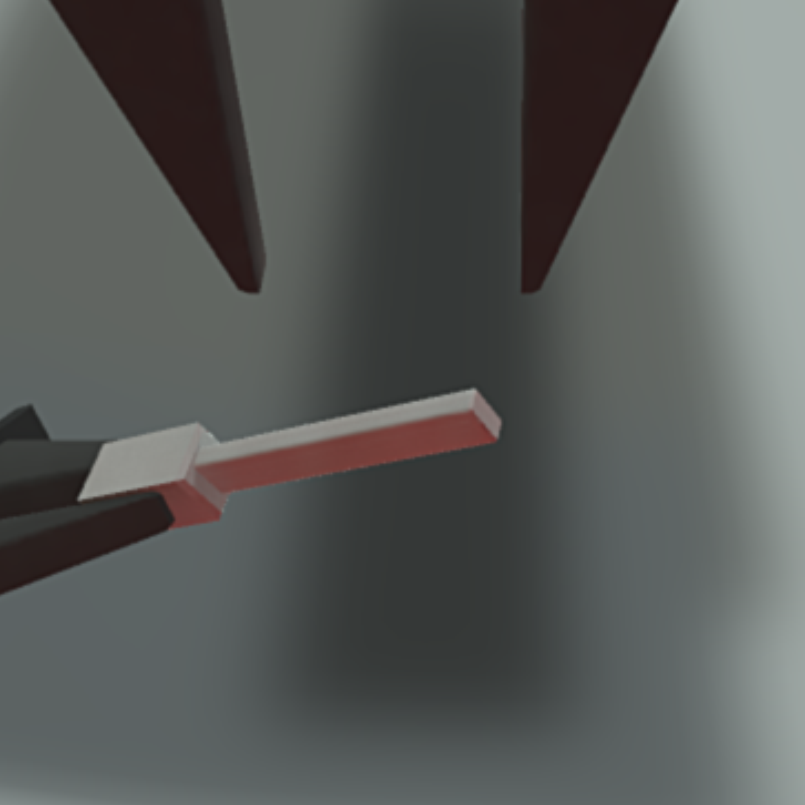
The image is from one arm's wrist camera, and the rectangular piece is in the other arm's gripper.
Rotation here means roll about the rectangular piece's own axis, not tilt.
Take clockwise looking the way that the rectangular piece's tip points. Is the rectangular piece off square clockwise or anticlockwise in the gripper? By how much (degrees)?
25 deg clockwise
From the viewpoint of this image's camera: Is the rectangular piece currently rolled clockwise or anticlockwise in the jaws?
anticlockwise
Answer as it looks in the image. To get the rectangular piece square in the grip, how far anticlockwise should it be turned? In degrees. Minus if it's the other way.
-25
